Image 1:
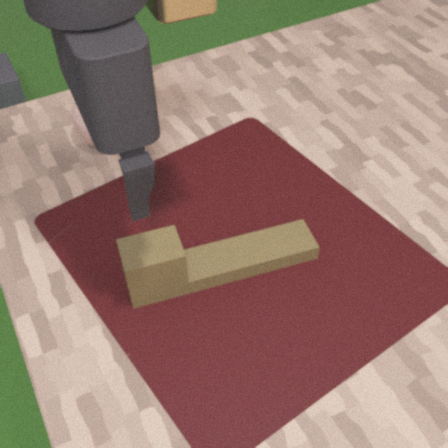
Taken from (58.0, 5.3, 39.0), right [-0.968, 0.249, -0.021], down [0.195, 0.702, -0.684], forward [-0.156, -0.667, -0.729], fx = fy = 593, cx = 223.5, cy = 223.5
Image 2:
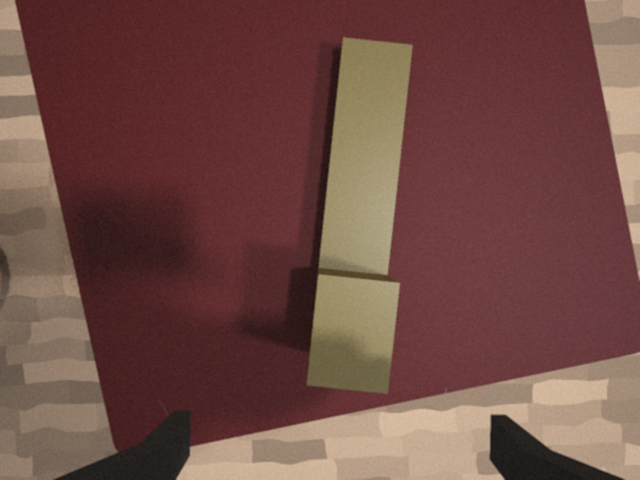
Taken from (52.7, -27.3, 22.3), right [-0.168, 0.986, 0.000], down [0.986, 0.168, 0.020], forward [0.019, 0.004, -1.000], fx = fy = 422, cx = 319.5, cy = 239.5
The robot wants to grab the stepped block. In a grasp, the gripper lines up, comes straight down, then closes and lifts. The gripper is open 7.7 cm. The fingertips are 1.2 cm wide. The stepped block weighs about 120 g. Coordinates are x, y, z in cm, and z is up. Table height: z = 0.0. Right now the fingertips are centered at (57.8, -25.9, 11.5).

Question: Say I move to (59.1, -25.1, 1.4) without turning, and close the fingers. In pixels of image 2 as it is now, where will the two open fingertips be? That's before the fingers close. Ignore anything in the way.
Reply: (264, 365) and (419, 367)

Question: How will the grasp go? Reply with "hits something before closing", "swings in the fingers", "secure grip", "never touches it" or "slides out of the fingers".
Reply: secure grip

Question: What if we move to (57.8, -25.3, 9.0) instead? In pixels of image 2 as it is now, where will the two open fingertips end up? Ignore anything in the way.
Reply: (236, 398) and (479, 401)

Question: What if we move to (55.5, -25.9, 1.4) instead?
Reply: (260, 289) and (415, 292)

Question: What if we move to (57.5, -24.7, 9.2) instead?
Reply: (252, 395) and (499, 399)
